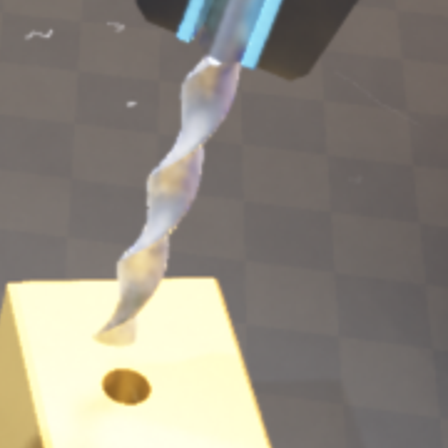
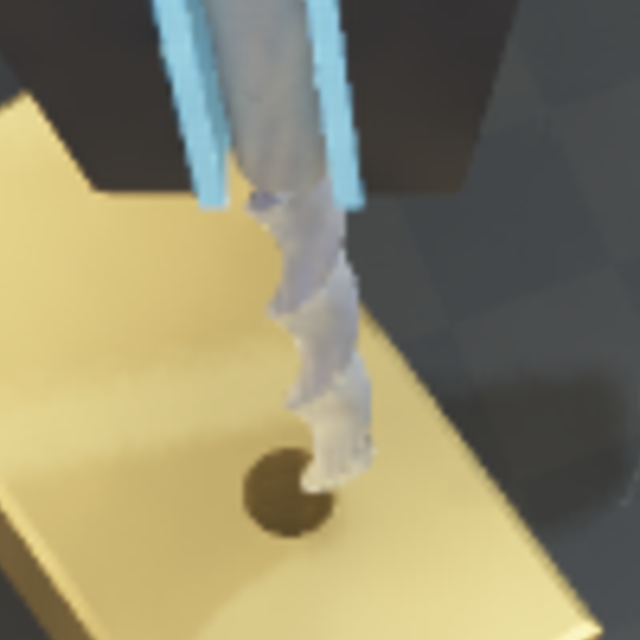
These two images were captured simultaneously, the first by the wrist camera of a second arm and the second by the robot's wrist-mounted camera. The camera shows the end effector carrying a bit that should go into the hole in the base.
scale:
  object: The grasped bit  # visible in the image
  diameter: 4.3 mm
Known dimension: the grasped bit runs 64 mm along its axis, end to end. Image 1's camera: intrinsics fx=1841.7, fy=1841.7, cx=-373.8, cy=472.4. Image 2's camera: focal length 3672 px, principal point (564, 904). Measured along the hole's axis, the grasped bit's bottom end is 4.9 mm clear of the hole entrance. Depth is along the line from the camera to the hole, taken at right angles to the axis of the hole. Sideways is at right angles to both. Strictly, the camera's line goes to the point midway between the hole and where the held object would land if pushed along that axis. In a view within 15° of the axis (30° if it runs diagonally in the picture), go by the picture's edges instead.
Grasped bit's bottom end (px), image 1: (114, 339)
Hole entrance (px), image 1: (126, 386)
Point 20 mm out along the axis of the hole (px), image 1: (174, 237)
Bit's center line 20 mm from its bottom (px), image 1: (171, 187)
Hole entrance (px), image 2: (289, 492)
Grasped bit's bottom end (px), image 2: (338, 466)
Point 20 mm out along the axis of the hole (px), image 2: (277, 339)
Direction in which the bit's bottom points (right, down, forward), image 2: [0.00, 0.24, 0.97]
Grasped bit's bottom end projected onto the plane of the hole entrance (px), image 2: (339, 501)
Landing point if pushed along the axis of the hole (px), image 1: (103, 373)

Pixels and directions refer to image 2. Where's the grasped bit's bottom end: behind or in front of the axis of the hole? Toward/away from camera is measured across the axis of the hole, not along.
In front

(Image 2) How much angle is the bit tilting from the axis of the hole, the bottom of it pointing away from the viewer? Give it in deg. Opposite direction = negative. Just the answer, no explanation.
0

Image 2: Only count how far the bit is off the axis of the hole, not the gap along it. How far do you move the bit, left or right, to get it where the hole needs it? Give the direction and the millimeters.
3 mm left

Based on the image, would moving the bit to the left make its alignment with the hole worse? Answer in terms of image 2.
No

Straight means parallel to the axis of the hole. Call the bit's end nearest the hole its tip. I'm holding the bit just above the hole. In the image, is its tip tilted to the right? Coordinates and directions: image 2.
Yes

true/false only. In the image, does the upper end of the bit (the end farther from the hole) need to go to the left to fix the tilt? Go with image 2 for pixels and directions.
false
